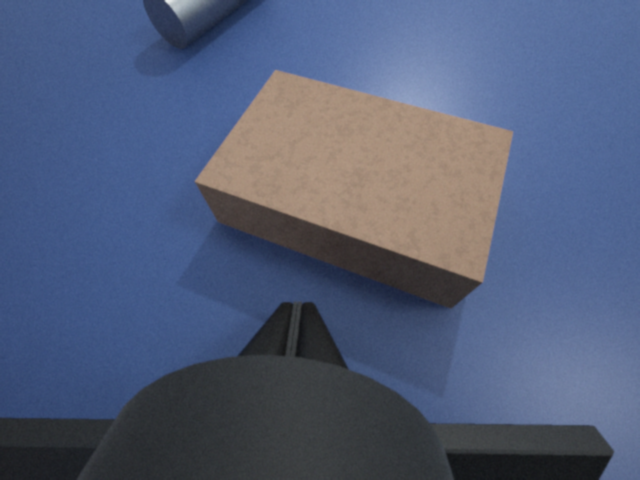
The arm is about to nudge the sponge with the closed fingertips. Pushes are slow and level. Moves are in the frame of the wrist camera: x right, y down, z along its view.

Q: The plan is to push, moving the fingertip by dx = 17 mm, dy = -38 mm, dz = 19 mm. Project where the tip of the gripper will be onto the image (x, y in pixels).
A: (343, 211)

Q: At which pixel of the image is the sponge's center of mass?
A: (356, 179)

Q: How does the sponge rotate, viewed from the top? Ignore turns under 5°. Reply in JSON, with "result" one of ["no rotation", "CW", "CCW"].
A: {"result": "no rotation"}
